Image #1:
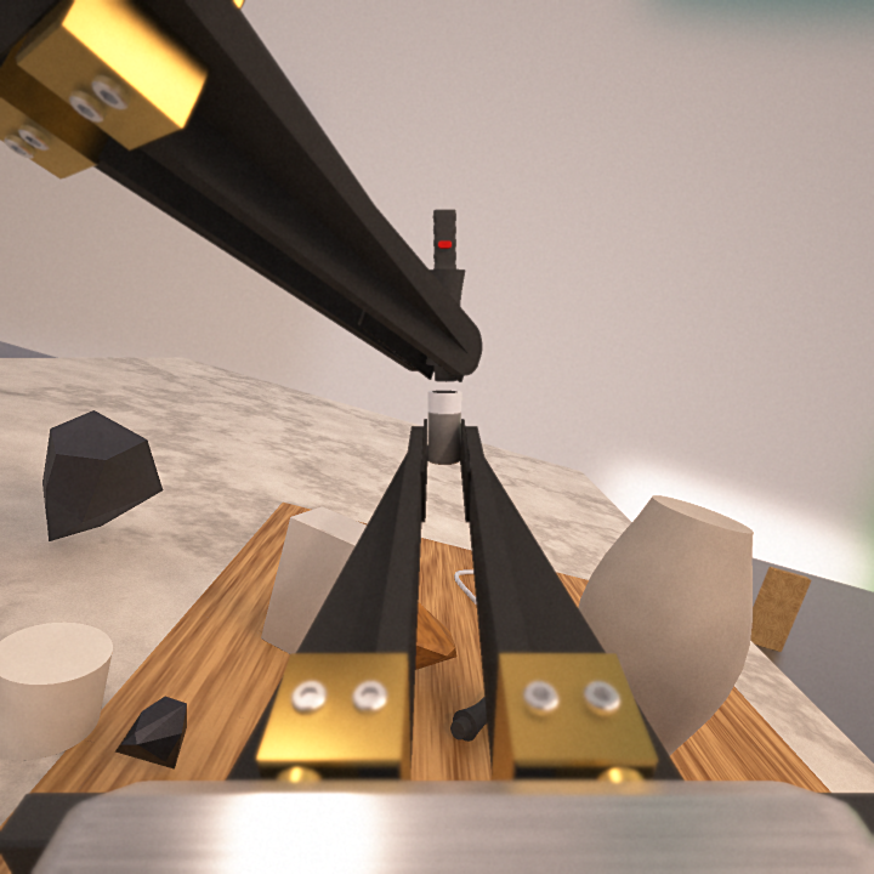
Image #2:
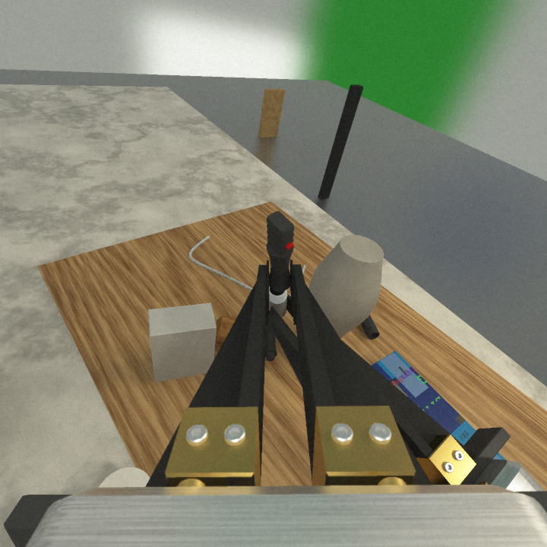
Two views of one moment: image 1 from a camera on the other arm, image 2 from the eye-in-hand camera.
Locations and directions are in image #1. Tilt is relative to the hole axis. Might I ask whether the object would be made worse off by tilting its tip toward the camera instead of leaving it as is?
No
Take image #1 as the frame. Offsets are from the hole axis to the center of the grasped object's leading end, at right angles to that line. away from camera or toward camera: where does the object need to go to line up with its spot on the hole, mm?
away from camera, 2 mm
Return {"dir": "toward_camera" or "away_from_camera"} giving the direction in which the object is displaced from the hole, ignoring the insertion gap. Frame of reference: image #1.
{"dir": "toward_camera"}
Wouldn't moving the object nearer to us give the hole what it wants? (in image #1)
No
